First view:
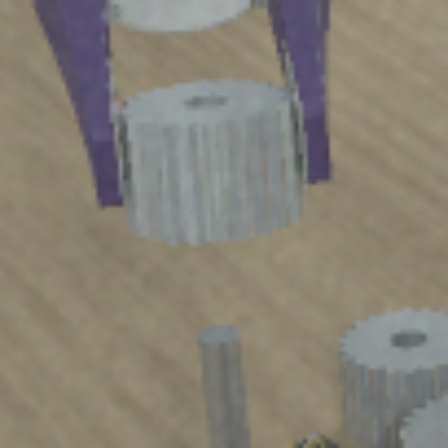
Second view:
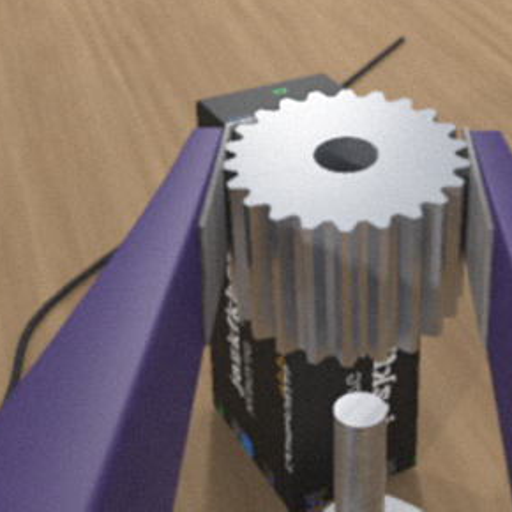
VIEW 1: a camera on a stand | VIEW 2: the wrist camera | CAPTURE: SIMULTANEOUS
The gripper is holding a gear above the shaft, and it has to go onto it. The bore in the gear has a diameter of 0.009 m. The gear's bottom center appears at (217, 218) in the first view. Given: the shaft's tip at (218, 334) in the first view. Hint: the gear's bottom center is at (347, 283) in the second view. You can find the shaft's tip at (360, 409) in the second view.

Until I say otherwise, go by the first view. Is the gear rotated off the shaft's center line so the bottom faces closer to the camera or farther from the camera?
Closer

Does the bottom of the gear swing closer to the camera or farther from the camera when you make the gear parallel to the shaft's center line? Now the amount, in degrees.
Farther, 7°

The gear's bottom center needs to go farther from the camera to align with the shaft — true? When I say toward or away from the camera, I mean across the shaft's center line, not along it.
No

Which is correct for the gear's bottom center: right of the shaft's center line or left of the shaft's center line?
Right

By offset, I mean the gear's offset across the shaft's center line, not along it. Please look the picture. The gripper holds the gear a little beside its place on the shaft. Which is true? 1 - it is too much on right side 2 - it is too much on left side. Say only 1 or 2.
1
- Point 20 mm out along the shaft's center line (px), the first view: (208, 240)
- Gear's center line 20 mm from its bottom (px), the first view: (207, 116)
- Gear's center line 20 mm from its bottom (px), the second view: (346, 171)
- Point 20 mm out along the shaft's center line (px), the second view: (361, 301)
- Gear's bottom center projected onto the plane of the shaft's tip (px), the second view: (347, 414)
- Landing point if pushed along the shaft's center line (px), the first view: (228, 330)

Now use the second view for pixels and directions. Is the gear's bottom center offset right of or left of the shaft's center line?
Left

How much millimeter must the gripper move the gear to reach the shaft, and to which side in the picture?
2.0 mm to the right

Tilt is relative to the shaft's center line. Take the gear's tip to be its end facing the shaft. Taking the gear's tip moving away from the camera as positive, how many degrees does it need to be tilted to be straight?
-7°

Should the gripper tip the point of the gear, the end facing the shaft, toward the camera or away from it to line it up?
Toward the camera
